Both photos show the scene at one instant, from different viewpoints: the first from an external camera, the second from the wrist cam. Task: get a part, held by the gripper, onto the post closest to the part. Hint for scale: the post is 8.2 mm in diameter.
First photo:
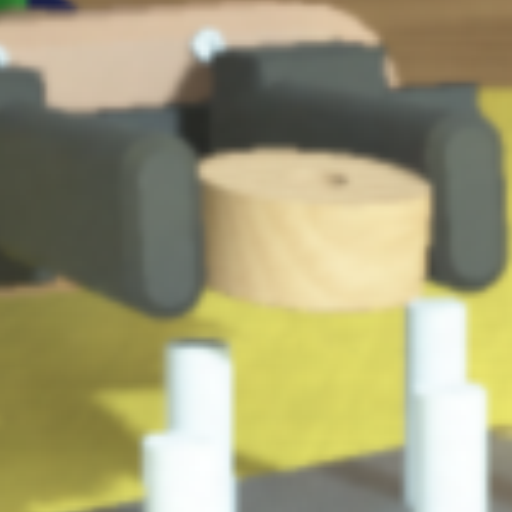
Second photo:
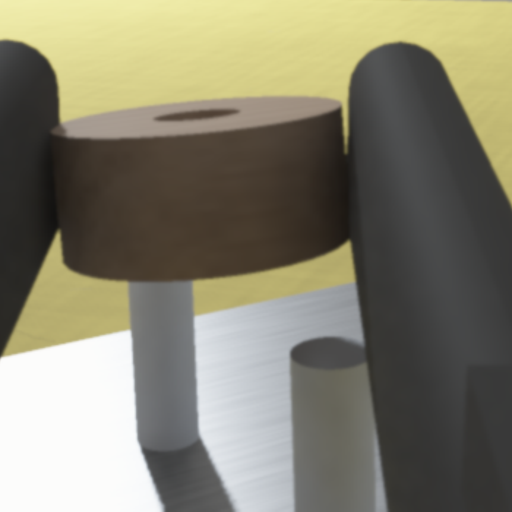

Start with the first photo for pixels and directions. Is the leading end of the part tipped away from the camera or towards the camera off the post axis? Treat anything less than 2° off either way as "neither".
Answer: away
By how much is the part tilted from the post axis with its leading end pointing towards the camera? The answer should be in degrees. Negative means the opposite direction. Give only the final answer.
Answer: -5
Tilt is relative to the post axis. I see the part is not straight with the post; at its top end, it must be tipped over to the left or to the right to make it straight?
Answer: It must be tipped to the left.
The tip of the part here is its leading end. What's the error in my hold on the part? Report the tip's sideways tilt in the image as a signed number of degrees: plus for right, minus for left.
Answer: -5°
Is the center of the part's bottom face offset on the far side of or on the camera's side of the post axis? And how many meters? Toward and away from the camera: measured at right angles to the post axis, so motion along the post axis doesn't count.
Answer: camera's side, 0.004 m
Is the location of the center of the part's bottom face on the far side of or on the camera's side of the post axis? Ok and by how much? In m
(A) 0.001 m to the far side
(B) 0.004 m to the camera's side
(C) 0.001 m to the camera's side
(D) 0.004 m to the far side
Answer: B
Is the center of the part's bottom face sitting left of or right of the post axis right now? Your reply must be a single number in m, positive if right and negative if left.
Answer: 0.014
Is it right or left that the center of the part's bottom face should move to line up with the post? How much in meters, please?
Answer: left, 0.014 m
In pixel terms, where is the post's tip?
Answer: (198, 343)
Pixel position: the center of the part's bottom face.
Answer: (305, 282)
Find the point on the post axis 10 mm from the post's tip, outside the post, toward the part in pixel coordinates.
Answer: (197, 266)
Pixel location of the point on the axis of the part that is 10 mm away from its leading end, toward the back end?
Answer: (312, 204)
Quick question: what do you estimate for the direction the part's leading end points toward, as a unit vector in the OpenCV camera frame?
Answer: [-0.06, 0.98, 0.18]
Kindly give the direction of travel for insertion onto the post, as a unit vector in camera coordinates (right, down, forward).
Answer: [0.01, 1.00, 0.09]
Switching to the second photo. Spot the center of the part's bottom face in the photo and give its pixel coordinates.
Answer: (208, 246)
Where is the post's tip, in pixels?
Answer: (331, 352)
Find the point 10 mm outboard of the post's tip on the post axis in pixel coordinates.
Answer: (329, 254)
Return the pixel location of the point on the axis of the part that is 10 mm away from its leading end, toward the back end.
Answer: (199, 148)
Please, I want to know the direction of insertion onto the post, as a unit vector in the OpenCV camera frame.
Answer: [0.03, 0.98, 0.19]
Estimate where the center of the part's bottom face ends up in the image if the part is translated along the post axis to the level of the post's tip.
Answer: (211, 326)
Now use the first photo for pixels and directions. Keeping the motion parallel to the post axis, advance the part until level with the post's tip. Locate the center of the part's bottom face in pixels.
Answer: (306, 349)
